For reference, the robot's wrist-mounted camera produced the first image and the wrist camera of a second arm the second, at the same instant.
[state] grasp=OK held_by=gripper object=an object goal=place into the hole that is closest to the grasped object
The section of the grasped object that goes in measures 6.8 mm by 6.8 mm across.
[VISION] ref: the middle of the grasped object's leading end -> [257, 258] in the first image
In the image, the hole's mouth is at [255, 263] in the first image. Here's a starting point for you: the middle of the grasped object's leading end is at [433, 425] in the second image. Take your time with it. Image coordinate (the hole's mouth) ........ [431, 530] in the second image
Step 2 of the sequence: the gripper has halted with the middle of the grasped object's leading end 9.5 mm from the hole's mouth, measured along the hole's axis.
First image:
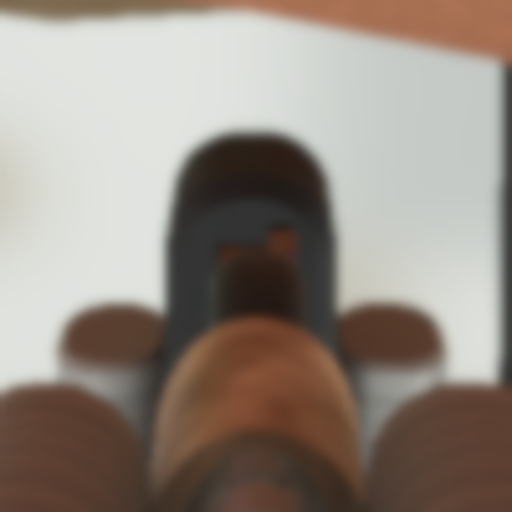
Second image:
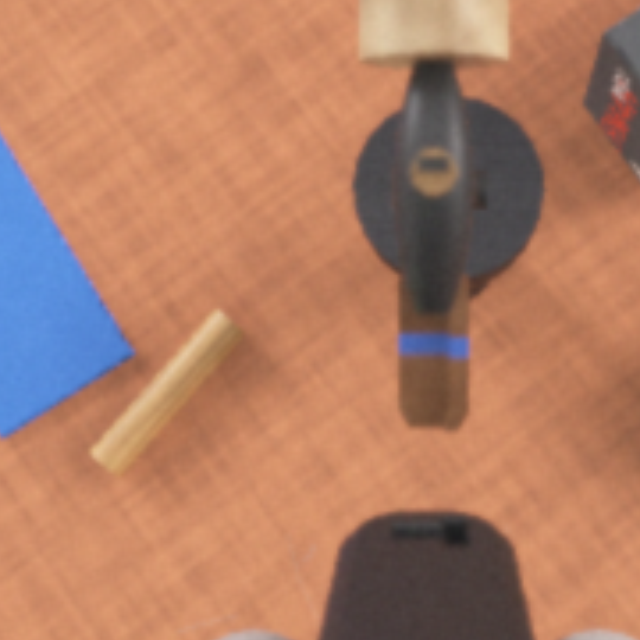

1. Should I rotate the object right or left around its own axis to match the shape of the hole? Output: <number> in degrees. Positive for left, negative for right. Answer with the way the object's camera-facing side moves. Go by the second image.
0

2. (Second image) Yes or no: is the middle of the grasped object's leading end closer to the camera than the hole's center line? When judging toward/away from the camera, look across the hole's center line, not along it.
no

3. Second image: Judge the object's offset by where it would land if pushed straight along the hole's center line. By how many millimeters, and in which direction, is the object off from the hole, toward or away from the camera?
4.1 mm away from the camera
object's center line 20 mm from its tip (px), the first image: [257, 352]
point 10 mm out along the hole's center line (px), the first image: [255, 303]
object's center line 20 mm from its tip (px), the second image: [433, 223]
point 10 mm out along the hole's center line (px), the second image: [431, 430]
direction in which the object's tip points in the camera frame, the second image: [0.00, 0.98, 0.18]
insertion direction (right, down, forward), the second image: [0.00, 0.98, 0.18]
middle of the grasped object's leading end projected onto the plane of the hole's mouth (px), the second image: [432, 516]
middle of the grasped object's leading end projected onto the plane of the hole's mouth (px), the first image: [257, 223]
